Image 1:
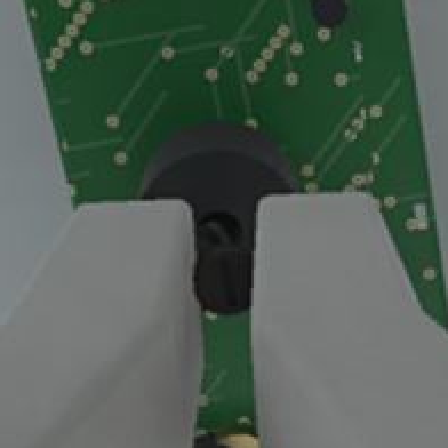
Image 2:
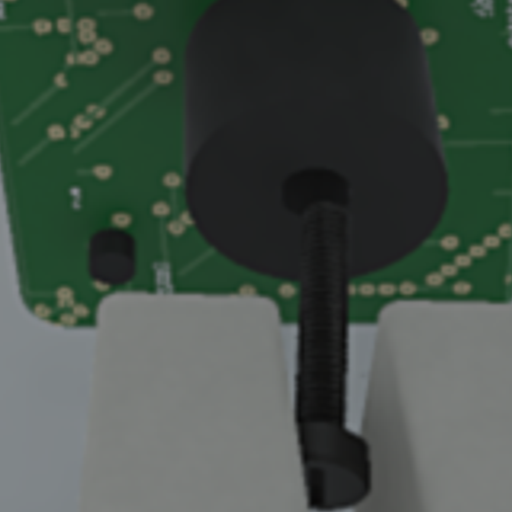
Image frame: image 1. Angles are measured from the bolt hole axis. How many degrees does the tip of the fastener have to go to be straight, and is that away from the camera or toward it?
7.1°, toward the camera

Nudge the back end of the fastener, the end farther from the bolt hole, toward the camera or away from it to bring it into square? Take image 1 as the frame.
Away from it

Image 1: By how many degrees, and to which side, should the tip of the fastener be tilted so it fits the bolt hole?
4.2° to the right

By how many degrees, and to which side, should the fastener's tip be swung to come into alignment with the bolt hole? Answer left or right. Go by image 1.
4.2 degrees, right

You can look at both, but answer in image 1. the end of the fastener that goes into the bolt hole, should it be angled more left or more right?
right

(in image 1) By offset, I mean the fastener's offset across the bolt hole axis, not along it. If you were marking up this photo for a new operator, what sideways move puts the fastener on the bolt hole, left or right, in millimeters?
Right, 0.6 mm
